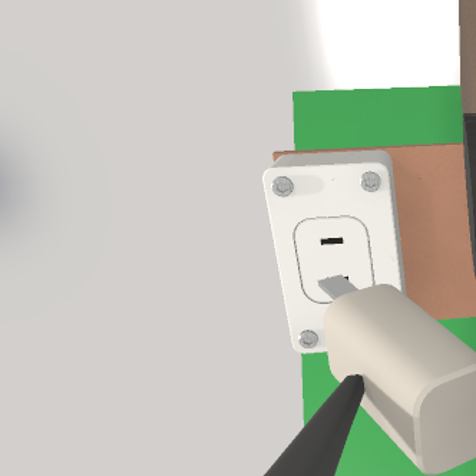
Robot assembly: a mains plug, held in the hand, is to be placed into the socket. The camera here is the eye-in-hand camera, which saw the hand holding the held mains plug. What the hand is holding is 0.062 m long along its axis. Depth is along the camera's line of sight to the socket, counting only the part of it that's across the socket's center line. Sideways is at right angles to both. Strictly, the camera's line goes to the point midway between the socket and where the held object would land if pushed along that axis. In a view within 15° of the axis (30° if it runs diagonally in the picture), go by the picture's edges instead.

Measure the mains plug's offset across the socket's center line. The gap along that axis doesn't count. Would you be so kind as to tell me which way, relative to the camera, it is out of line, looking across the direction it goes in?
Toward the camera
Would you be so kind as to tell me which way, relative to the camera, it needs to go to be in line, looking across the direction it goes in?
Away from the camera
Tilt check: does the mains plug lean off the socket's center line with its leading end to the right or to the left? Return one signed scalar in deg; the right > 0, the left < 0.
-30
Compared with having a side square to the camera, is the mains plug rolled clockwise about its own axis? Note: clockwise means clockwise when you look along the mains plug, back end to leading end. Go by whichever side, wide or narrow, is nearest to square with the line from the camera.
yes
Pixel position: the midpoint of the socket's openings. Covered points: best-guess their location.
(334, 260)
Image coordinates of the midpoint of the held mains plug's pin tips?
(332, 301)
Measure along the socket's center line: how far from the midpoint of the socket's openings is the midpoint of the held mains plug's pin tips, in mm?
42.0 mm
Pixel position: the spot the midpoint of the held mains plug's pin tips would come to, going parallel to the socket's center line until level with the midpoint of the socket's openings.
(347, 253)
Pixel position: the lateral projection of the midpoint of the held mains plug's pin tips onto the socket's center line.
(316, 310)
